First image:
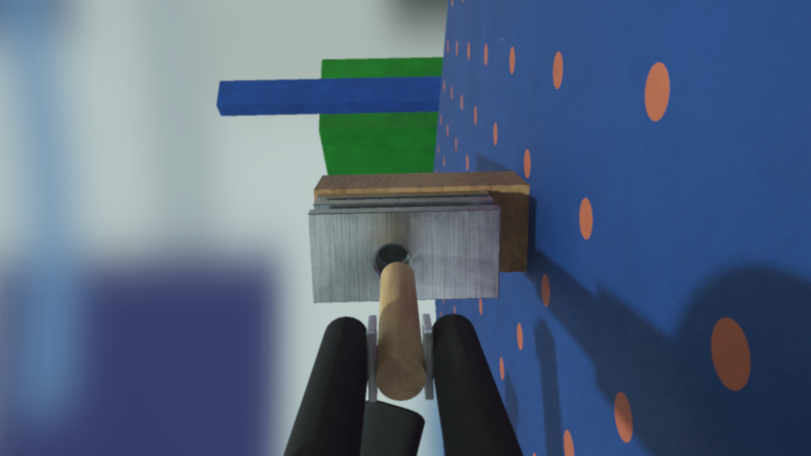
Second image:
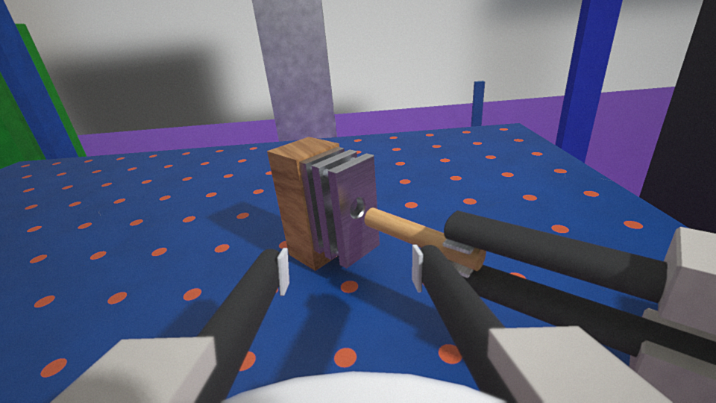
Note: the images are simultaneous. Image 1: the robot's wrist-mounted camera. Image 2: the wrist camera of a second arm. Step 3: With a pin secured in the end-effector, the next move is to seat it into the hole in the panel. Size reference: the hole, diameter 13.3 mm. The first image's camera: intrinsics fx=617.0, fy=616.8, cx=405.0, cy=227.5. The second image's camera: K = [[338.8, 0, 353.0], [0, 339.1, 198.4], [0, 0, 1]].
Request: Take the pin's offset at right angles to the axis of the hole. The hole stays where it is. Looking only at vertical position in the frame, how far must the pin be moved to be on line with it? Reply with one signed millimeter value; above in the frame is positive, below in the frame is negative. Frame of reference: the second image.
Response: +2.6 mm
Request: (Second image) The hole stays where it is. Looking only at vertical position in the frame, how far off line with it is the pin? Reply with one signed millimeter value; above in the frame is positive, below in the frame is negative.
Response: -2.6 mm
